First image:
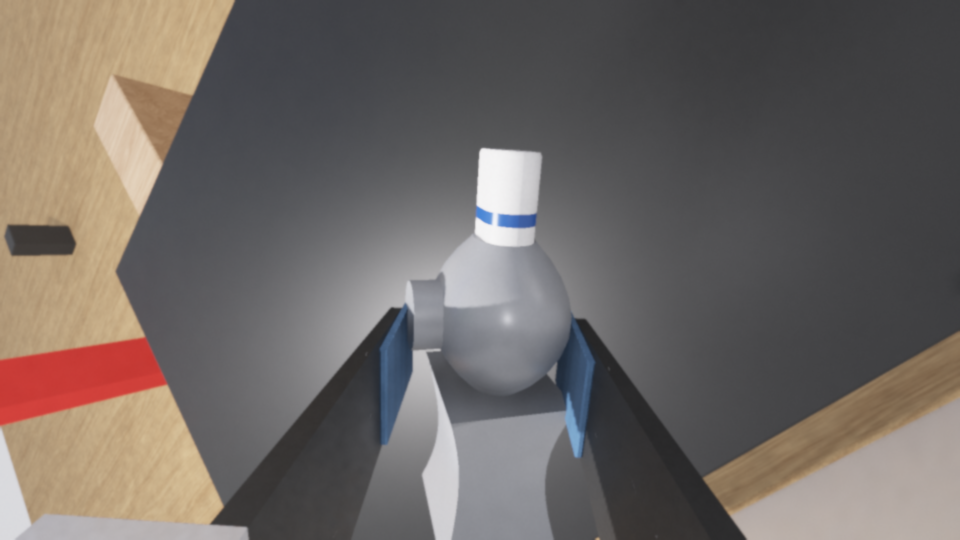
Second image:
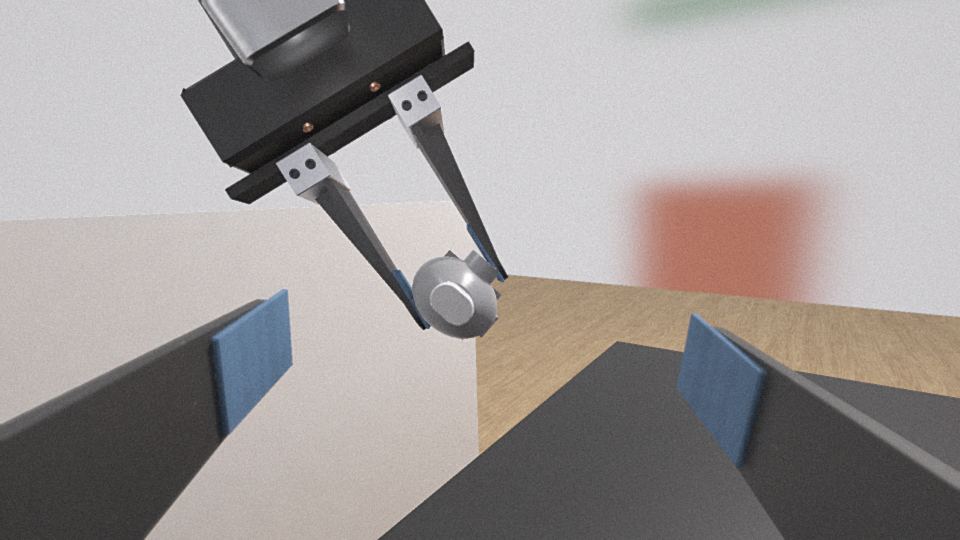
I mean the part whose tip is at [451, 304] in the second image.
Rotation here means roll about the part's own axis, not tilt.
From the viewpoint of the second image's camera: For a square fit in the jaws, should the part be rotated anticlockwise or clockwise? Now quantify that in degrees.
clockwise, 17°
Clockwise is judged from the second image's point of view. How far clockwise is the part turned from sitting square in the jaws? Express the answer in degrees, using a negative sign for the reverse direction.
-17
